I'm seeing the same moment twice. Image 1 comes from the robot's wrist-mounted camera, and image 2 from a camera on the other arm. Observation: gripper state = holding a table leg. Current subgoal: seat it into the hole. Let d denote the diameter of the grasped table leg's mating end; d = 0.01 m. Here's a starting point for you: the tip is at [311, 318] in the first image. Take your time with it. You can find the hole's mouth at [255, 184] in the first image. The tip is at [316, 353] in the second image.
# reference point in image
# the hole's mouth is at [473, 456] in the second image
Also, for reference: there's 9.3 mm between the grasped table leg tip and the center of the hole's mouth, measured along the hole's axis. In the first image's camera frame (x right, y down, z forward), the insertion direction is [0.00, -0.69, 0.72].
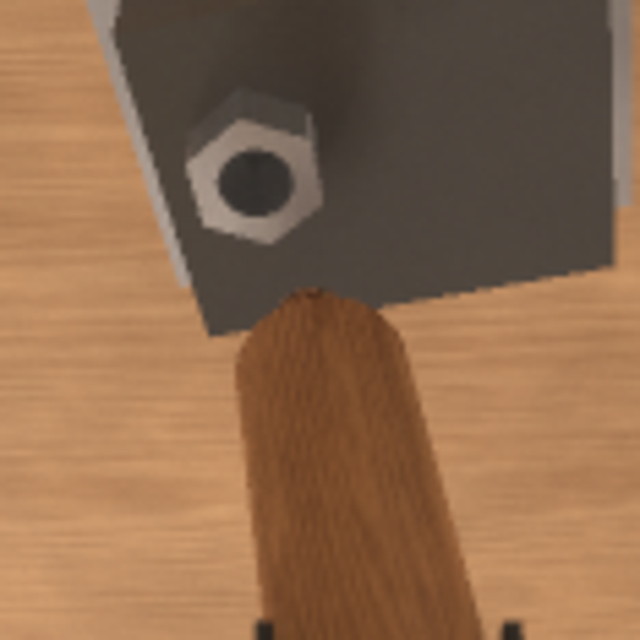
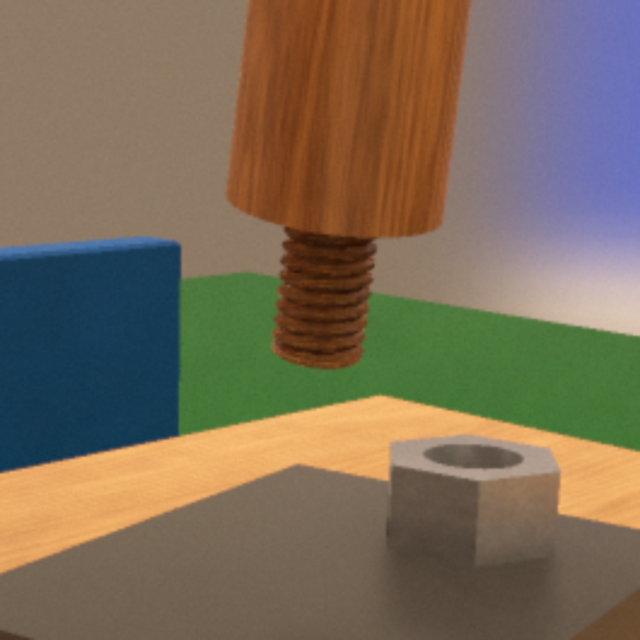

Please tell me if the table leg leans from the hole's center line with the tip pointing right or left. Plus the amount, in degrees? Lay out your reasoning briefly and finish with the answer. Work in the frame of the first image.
Tip at [311, 318]
50 mm back along its center line: [352, 533]
If it were straight, that would be at [323, 590]
The difference has a component of 28.5 px right
At about 9.37 px/mm, that's 28.5 / 9.37 = 3.0 mm
Its back end leans asin(3.0 / 50) = 3° that way, so its tip points left
=> Left, 3 degrees
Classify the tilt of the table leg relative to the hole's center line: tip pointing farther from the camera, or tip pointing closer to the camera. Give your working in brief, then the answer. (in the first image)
Tip at [311, 318]
50 mm back along its center line: [352, 533]
If it were straight, that would be at [323, 590]
The difference has a component of 51.8 px closer to the camera
At about 6.19 px/mm, that's 51.8 / 6.19 = 8.4 mm
Its back end leans asin(8.4 / 50) = 10° that way, so its tip points farther from the camera
=> Farther
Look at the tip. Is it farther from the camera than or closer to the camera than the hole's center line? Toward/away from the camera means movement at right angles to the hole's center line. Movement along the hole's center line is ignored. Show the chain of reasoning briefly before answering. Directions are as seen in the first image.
The first image: tip at [311, 318], hole at [255, 184]
The second image: tip at [316, 353], hole at [473, 456]
Let g be the gap along the axis, d the offset away from the first image's camera, and s the offset to the right in the first image
s ≈ 7.3 mm
In the first image it looks 18.1 mm out along the axis: 0.5 g + 0.86 d - 0.04 s = 18.1
In the second image it looks 9.8 mm out along the axis: 0.97 g + 0.14 d - 0.2 s = 9.8
Solving: g = 9.3 mm, d = 16.0 mm
=> Farther
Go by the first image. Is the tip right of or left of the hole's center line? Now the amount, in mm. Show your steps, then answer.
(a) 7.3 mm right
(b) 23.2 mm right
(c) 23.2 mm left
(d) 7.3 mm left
Tip at [311, 318], hole at [255, 184]
Gap along the axis ≈ 9.3 mm
Pushed straight in, it lands at [309, 280]
Its miss has a component of 52.0 px right
Scale that way ≈ 7.13 px/mm
Offset = 52.0 / 7.13 = 7.3 mm
=> a
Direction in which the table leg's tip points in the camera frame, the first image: [-0.06, -0.56, 0.83]
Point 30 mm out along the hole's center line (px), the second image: [491, 163]
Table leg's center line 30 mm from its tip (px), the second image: [351, 66]
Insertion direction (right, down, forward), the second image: [-0.03, 0.97, 0.26]
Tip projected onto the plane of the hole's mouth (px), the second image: [313, 438]
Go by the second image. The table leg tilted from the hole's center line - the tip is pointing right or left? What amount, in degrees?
Left, 5 degrees
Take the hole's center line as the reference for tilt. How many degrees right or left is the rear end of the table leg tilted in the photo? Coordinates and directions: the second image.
5° right.
